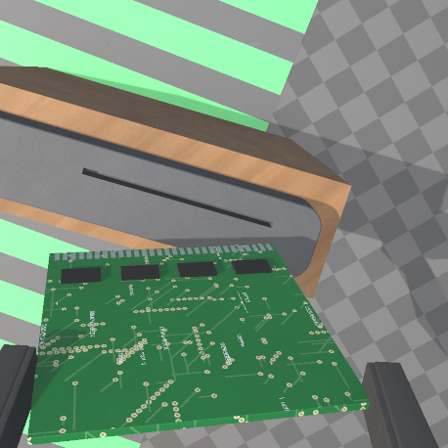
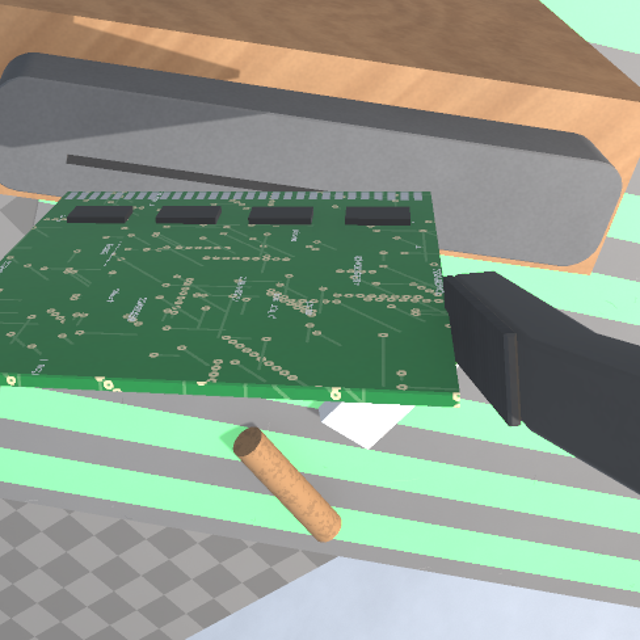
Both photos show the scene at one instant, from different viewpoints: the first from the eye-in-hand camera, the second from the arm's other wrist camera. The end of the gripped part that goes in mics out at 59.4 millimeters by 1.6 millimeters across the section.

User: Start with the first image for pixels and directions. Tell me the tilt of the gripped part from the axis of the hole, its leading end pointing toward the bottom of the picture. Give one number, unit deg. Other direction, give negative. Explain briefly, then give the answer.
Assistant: Leading end at (164, 250)
50 mm back along its center line: (199, 381)
If it were straight, that would be at (147, 338)
The difference has a component of 48.2 px toward the bottom of the picture
At about 5.09 px/mm, that's 48.2 / 5.09 = 9.5 mm
Its tail end leans asin(9.5 / 50) = 11° that way, so its leading end points toward the top of the picture
=> -11

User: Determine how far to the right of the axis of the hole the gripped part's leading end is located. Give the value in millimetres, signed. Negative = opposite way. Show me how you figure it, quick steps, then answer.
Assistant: Leading end at (164, 250), hole at (178, 198)
Gap along the axis ≈ 22.6 mm
Pushed straight in, it lands at (169, 227)
Its miss has a component of 9.2 px to the left
Scale that way ≈ 3.29 px/mm
Offset = 9.2 / 3.29 = 2.8 mm
=> -2.8

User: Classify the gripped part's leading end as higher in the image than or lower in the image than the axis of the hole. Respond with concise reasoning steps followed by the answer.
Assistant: Leading end at (164, 250), hole at (178, 198)
Gap along the axis ≈ 22.6 mm
Pushed straight in, it lands at (169, 227)
Its miss has a component of 29.3 px toward the bottom of the picture
Scale that way ≈ 3.19 px/mm
Offset = 29.3 / 3.19 = 9.2 mm
=> Lower

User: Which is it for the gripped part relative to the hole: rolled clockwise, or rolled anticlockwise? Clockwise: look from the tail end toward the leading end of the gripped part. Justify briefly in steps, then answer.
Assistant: Across its leading end, its midline runs from (53, 255) to (268, 246)
Matched to the hole, that would run from (56, 230) to (262, 268)
So it's rolled about 14° anticlockwise
=> Anticlockwise

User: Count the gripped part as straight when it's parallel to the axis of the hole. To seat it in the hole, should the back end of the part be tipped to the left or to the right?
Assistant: left

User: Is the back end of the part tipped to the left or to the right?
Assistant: right
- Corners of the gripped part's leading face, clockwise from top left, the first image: (53, 252), (268, 243), (268, 248), (53, 258)
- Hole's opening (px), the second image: (224, 181)
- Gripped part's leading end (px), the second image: (242, 195)
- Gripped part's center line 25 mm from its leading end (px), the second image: (216, 255)
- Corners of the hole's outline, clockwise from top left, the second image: (70, 154), (376, 198), (373, 206), (69, 163)
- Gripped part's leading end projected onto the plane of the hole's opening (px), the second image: (234, 136)

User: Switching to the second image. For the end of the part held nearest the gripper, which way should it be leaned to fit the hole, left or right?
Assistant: right

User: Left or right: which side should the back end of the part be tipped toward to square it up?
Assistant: Right

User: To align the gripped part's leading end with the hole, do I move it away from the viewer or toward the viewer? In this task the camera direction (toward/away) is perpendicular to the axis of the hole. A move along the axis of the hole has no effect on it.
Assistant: Away
